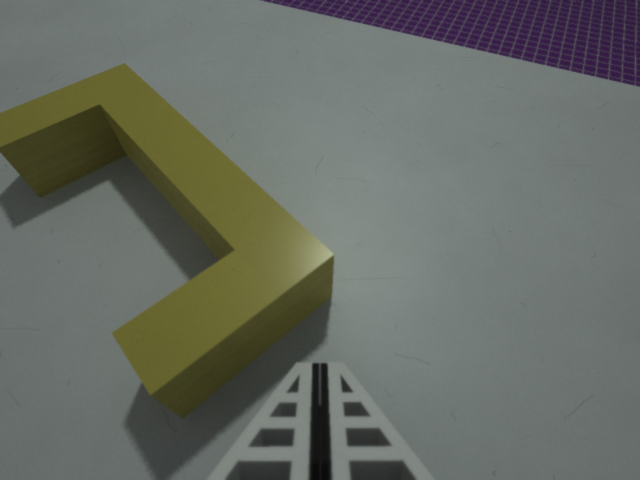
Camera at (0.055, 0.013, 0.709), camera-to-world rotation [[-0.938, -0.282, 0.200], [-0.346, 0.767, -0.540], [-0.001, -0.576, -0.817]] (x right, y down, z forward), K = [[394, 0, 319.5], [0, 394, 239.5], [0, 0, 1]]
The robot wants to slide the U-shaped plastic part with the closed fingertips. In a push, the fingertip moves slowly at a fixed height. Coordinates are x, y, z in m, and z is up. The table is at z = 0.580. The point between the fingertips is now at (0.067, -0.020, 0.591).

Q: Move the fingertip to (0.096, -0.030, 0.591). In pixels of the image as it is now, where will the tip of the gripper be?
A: (246, 310)

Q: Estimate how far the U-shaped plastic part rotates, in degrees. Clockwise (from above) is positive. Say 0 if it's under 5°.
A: 0

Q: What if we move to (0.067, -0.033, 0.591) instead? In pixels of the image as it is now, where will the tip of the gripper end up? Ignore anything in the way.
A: (335, 332)

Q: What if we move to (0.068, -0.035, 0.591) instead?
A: (334, 326)
